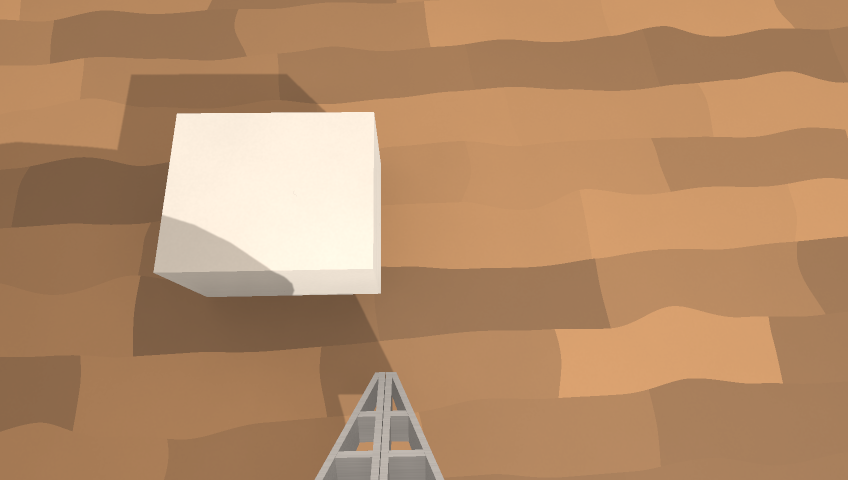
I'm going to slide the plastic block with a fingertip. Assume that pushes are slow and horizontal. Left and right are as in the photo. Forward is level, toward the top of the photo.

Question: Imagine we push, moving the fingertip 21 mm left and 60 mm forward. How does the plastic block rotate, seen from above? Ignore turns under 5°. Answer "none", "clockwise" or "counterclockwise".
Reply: counterclockwise

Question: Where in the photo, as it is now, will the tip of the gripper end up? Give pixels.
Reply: (323, 183)

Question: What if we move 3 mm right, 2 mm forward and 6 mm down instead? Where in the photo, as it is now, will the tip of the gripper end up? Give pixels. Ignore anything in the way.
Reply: (396, 374)
